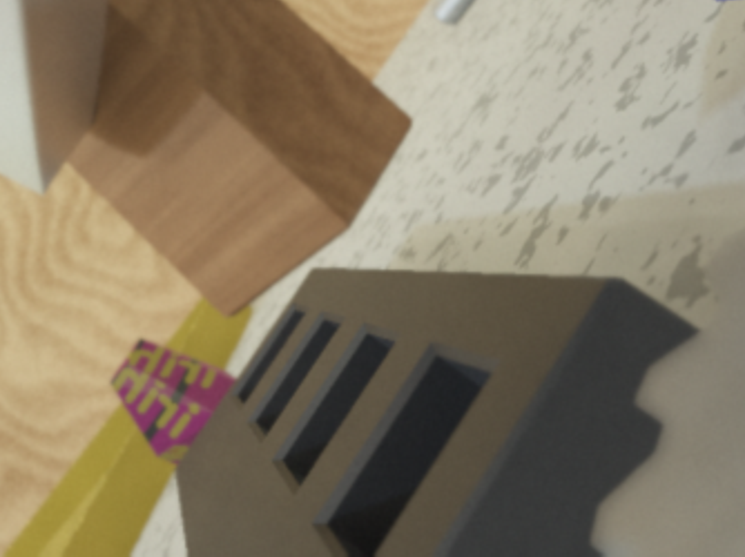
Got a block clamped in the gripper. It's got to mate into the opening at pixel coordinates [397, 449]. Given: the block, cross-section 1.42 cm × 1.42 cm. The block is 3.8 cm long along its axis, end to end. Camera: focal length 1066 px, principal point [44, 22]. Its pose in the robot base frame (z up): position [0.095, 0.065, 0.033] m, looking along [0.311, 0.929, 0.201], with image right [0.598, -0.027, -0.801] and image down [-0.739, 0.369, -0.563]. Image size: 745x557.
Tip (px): [323, 221]
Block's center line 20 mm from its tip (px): [124, 34]
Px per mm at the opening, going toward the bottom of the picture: 14.1
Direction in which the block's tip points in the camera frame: [0.71, 0.68, -0.15]

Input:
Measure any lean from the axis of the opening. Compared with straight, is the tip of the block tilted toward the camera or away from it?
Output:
The tip is tilted 3° away from the camera.

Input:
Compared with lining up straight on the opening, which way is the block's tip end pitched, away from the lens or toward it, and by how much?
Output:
Away from the lens, 3°

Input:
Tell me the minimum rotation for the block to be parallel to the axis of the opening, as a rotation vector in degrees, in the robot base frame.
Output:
[-5, -7, 0]

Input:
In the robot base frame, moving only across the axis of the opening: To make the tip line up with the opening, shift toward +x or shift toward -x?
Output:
-x
